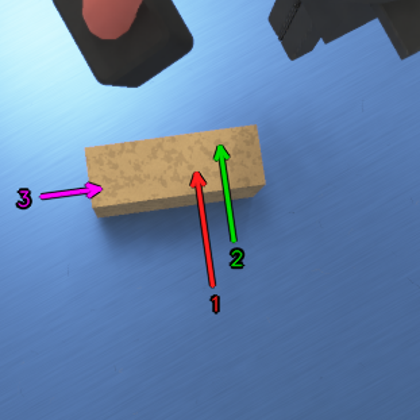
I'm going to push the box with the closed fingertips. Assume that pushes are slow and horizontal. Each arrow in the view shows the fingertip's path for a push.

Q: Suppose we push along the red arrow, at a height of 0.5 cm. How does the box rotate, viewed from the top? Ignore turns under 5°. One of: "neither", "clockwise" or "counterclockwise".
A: counterclockwise
